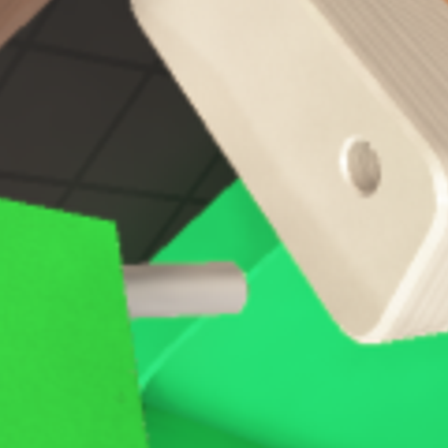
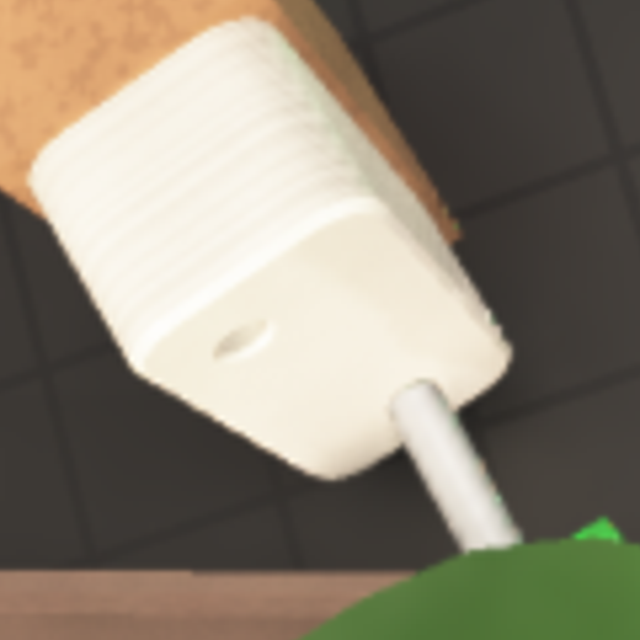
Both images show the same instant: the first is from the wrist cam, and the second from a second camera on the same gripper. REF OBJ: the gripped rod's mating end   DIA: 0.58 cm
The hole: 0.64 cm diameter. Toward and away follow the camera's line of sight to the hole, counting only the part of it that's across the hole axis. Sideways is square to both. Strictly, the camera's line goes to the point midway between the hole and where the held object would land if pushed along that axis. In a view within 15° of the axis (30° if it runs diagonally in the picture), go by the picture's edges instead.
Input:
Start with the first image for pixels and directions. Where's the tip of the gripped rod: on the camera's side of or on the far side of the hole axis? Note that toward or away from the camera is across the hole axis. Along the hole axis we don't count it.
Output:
Far side

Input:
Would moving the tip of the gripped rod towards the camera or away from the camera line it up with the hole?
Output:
Towards

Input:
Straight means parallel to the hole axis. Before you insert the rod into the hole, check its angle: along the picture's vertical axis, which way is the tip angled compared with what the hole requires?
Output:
Down

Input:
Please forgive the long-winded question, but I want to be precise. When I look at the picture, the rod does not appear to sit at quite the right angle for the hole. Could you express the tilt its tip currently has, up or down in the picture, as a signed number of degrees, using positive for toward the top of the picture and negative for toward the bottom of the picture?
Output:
-4°

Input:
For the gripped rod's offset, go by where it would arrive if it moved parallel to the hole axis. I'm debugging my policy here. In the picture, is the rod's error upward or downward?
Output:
Downward

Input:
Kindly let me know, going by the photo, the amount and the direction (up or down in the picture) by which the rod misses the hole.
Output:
Down, 12.0 mm
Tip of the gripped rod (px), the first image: (238,287)
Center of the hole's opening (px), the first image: (360,166)
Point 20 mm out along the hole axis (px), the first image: (227,179)
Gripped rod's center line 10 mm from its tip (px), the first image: (167,289)
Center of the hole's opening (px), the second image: (244,341)
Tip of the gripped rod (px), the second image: (408,389)
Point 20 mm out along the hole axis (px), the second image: (336,499)
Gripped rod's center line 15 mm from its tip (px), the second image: (478,520)
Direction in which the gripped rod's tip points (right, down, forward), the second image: [-0.46, -0.87, 0.15]
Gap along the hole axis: 16.3 mm
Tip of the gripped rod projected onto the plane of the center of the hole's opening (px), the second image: (329,257)
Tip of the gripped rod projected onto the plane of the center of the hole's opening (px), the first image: (345,272)

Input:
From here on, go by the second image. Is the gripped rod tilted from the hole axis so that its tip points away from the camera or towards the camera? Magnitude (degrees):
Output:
Towards, 3°

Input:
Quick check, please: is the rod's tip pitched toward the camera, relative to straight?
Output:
Yes

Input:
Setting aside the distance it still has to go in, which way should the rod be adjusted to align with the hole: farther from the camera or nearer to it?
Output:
Farther

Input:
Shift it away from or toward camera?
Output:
Away
